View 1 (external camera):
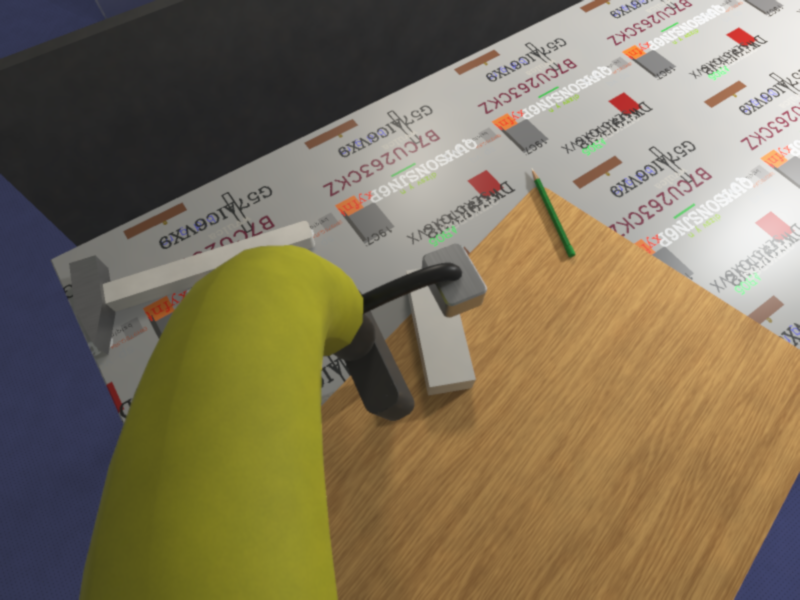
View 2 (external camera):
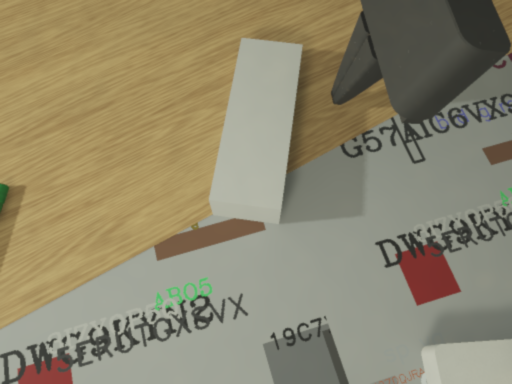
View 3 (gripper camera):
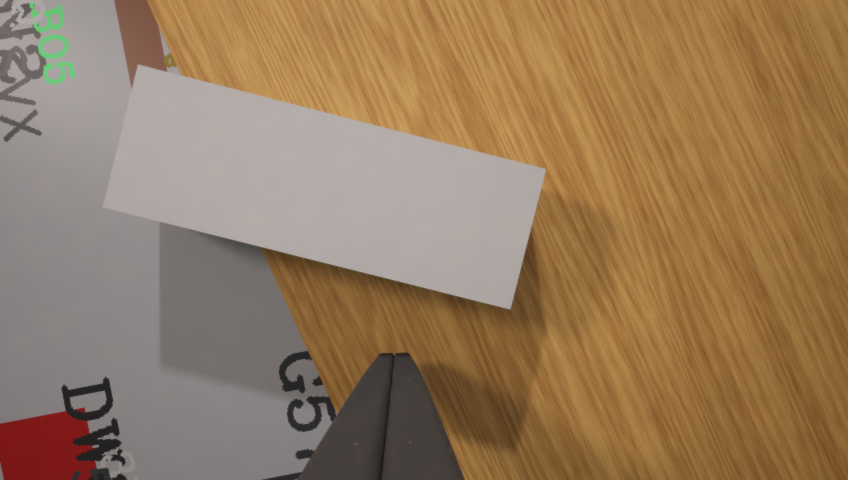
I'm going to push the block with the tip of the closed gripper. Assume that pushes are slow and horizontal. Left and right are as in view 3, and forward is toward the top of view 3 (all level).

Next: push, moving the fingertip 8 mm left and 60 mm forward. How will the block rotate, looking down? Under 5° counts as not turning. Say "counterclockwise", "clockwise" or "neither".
counterclockwise

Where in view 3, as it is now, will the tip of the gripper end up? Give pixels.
(372, 202)

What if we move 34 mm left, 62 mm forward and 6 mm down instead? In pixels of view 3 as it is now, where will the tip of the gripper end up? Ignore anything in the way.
(309, 198)

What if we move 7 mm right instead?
(414, 360)

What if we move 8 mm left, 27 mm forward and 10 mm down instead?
(376, 285)

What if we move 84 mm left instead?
(171, 361)

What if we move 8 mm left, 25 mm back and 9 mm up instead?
(370, 436)
